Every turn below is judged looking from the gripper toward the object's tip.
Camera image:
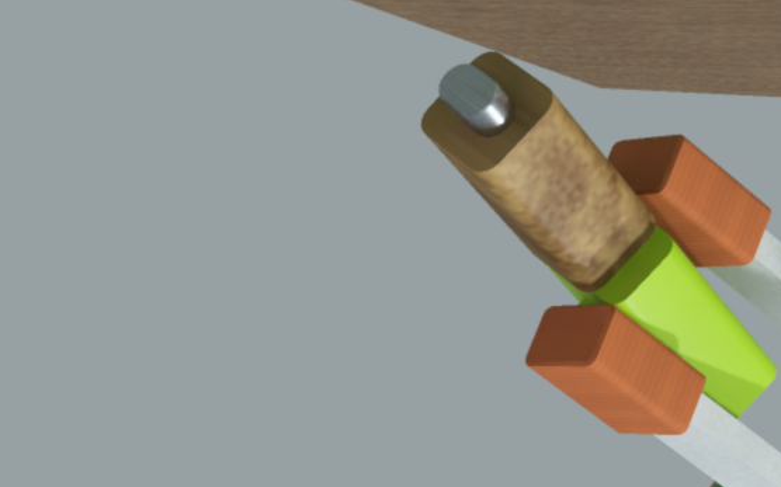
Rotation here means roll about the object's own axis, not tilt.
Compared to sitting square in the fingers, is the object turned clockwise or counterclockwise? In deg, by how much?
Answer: 26 deg counterclockwise

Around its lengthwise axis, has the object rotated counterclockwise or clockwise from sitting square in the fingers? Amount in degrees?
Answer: 26 deg counterclockwise
